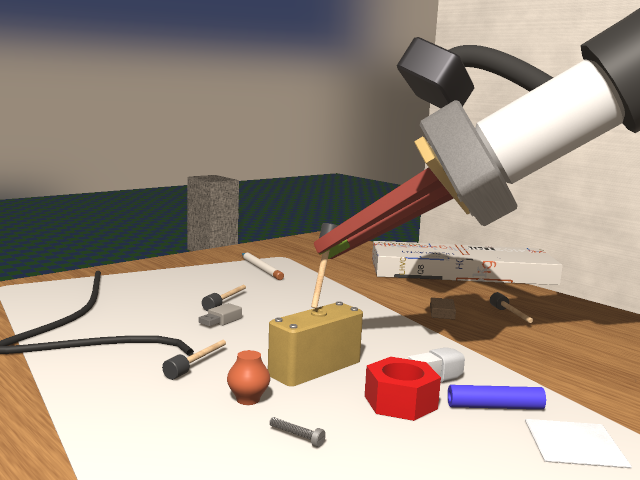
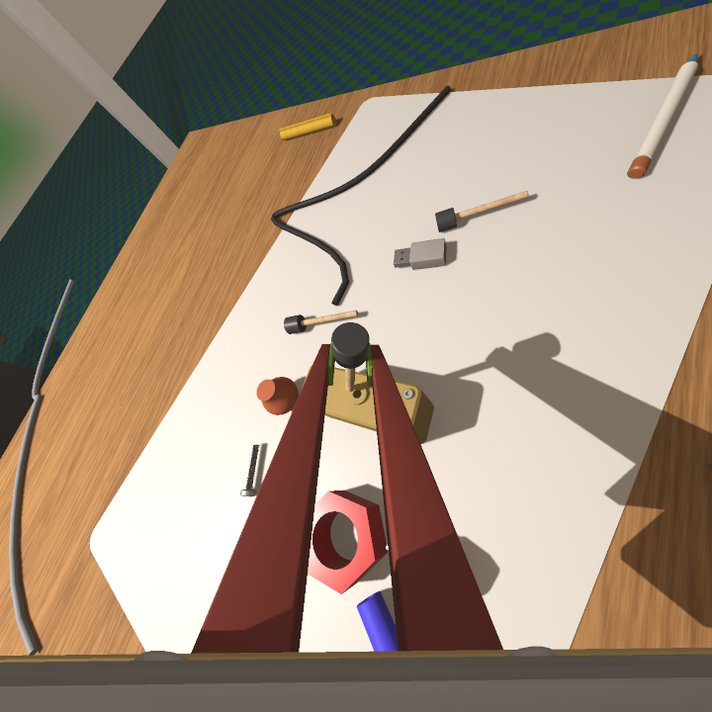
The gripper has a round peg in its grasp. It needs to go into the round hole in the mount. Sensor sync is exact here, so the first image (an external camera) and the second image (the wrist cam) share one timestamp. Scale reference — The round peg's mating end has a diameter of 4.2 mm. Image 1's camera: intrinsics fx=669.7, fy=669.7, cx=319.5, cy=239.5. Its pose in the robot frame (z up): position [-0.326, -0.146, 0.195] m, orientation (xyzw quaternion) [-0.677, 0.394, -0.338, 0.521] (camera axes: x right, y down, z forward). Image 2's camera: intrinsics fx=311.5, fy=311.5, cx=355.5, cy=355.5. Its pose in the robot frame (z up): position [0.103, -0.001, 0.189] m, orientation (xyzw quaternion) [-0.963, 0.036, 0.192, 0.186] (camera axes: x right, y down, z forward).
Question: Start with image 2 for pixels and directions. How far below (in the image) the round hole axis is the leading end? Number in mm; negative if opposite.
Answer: -3

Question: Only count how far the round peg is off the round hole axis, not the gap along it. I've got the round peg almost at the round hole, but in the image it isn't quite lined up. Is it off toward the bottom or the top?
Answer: top

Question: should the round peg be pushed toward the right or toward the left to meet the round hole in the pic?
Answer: toward the right

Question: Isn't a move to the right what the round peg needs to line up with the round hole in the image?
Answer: Yes

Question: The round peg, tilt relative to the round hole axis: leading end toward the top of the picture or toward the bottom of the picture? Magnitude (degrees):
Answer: 1° down

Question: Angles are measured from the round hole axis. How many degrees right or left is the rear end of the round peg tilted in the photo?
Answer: 24° right.

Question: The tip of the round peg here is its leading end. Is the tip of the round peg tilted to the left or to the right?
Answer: The tip is tilted to the left.

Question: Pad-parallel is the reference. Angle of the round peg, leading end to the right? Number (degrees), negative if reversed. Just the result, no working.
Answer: 0
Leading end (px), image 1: [313, 307]
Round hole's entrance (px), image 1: [319, 311]
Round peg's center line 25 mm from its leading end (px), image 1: [322, 270]
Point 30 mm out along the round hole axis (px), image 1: [321, 267]
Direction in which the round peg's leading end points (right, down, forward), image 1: [-0.21, 0.97, -0.15]
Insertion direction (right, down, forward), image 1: [-0.05, 0.97, 0.23]
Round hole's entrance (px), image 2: [357, 393]
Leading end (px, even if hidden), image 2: [350, 388]
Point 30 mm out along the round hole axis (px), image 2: [329, 376]
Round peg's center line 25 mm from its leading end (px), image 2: [350, 370]
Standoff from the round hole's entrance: 3 mm
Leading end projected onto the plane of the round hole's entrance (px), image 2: [352, 389]
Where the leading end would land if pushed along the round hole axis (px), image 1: [313, 311]

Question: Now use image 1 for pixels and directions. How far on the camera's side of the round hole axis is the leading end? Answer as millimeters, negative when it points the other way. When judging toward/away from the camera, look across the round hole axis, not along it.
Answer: +1
